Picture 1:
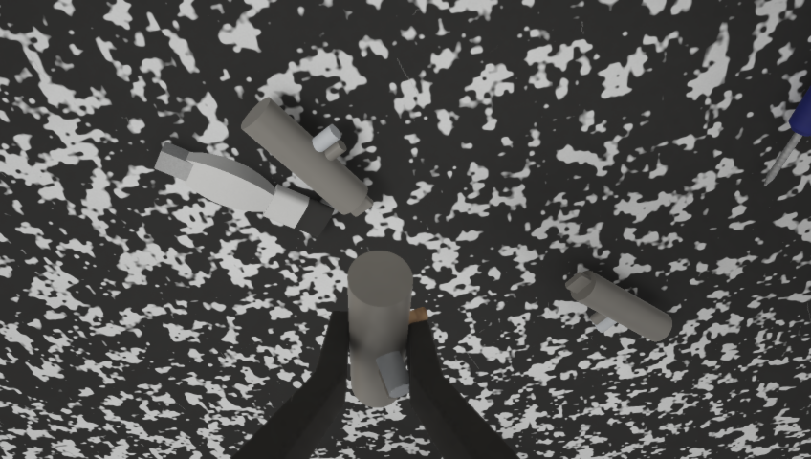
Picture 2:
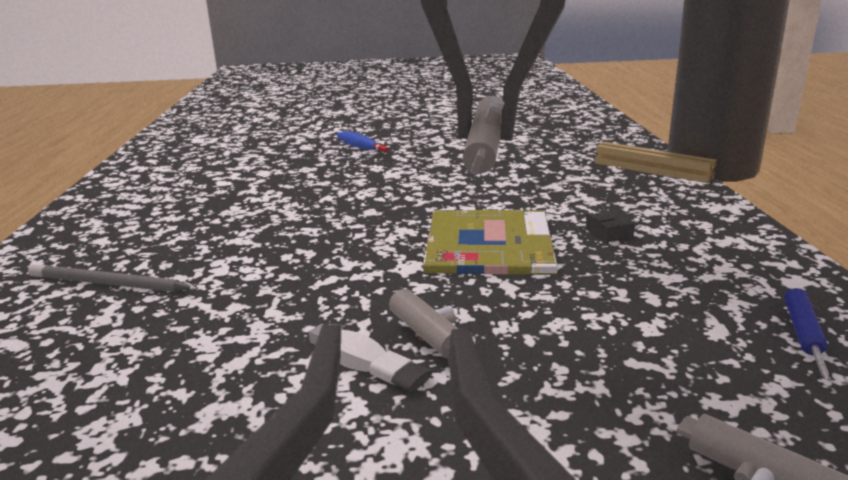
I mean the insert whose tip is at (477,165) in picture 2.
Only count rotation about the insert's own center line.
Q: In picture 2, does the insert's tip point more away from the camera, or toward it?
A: toward
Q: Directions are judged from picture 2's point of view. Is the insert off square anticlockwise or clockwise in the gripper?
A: clockwise
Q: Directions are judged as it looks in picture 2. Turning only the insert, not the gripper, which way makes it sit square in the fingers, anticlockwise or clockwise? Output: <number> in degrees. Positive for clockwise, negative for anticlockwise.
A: -21
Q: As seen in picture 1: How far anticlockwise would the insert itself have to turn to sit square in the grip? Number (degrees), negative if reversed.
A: -21
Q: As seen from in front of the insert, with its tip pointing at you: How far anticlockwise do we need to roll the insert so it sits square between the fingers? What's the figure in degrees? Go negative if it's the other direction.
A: 21
